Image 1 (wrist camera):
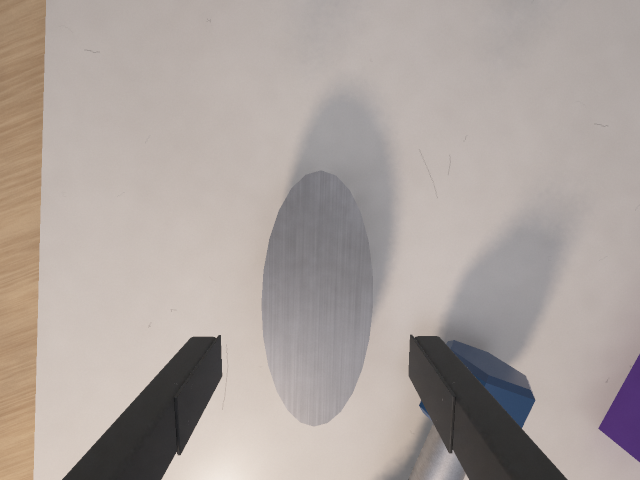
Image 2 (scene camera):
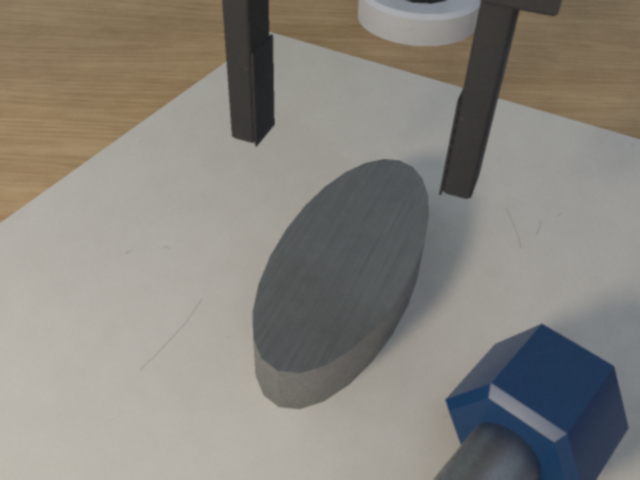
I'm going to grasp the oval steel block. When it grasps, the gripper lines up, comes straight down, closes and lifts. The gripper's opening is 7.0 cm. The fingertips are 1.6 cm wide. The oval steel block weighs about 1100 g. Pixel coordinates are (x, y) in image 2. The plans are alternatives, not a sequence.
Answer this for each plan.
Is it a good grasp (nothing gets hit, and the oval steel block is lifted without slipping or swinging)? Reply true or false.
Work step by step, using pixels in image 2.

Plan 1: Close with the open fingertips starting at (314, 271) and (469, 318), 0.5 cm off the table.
Way in: a finger hits the oval steel block at (320, 229).
Answer: false

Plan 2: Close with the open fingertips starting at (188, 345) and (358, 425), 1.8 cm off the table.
Way in: clear.
The fingers overlap it by 0.5 cm from their tips.
They meet a corner or a slope.
That's too steep for friction to hold.
Answer: false
